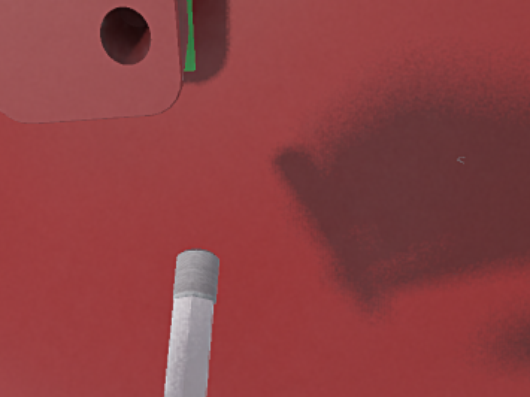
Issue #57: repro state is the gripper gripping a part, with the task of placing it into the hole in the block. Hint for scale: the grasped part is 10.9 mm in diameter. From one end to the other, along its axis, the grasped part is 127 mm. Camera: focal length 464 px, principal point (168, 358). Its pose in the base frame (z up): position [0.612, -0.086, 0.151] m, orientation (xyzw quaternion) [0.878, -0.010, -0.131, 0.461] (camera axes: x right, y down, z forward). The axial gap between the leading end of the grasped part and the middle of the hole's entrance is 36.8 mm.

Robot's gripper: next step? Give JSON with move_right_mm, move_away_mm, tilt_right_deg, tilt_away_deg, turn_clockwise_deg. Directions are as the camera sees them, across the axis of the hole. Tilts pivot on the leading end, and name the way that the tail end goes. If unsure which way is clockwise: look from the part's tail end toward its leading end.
{"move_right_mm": -25.6, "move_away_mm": -31.2, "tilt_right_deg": -2, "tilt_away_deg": -22, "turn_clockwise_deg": 0}
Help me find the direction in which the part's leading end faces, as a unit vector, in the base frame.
[-0.06, 0.36, -0.93]
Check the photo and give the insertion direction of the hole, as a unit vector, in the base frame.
[-0.15, 0.00, -0.99]
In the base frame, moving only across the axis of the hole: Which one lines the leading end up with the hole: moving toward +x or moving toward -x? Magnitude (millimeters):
16 mm -x
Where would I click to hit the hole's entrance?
(125, 37)
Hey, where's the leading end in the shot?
(198, 256)
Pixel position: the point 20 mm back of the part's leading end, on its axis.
(191, 331)
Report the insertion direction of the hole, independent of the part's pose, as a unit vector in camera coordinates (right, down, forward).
[0.08, -0.82, 0.57]
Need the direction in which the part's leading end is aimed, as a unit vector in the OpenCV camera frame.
[0.10, -0.97, 0.22]
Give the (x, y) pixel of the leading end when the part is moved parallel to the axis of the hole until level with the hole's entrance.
(203, 170)
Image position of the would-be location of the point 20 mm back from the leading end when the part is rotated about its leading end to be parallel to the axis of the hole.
(194, 316)
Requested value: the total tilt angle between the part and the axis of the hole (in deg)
22
